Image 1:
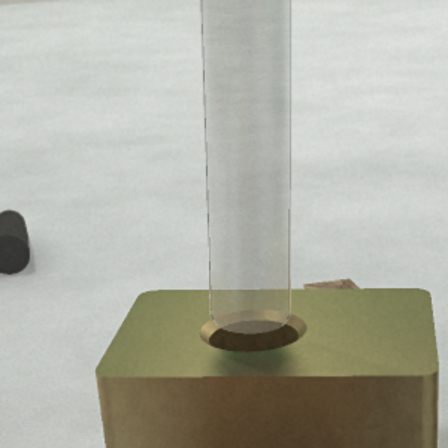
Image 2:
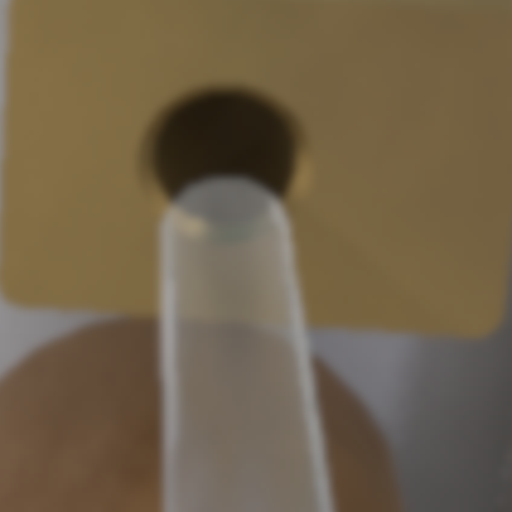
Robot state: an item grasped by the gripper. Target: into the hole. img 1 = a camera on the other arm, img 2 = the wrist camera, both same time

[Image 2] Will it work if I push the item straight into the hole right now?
Not yet. Tilt the item's tail end 3° left, pivoting on its tip. Shift the item 5.0 mm towards the camera. Then push it straight in.
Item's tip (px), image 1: [250, 319]
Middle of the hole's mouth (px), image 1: [253, 329]
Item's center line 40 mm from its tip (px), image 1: [246, 36]
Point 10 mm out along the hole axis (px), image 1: [249, 267]
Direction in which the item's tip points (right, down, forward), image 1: [-0.03, 0.91, 0.40]
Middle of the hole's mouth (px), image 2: [224, 164]
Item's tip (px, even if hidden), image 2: [224, 232]
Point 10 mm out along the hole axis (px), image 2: [224, 213]
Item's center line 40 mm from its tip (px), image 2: [245, 477]
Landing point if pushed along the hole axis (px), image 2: [225, 213]
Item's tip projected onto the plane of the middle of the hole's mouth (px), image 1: [252, 343]
